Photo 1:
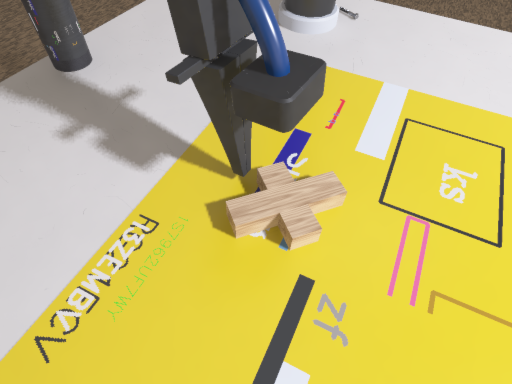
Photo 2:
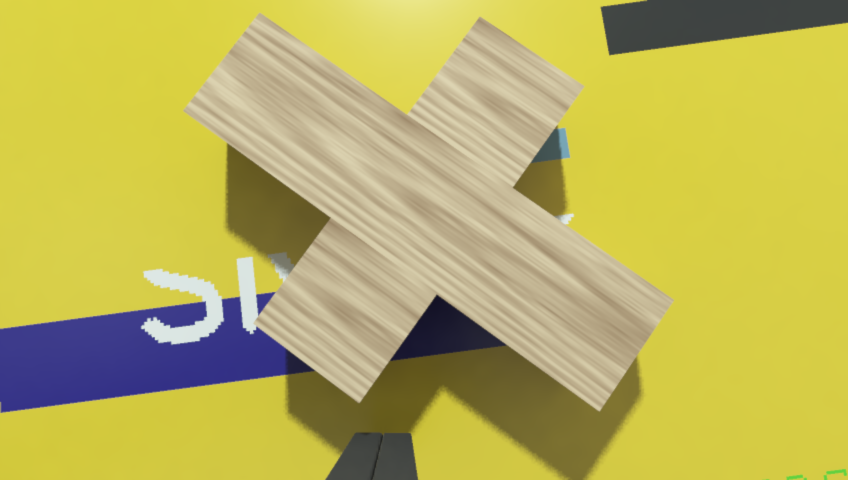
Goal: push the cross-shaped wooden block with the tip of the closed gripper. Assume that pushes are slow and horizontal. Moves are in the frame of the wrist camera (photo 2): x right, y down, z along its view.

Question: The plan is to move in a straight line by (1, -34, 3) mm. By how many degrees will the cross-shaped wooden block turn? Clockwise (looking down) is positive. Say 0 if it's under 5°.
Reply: 10

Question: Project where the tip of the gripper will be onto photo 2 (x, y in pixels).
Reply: (392, 290)

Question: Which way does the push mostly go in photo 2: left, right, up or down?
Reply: up

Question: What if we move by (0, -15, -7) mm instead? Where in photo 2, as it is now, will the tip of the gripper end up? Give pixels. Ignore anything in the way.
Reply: (380, 395)

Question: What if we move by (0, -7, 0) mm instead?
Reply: (384, 425)
